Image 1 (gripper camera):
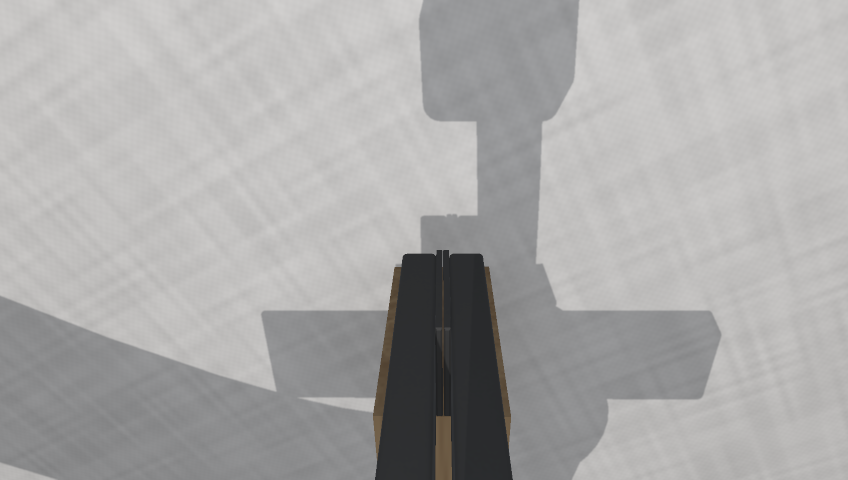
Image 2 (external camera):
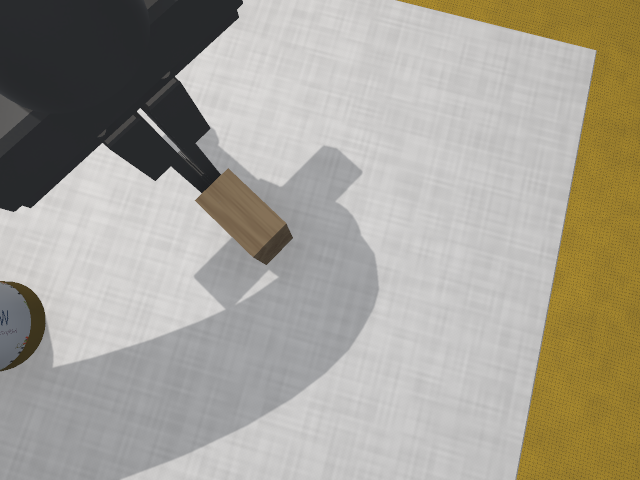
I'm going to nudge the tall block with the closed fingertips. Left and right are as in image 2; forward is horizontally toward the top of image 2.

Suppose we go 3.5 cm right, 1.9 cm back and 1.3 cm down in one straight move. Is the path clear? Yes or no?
No
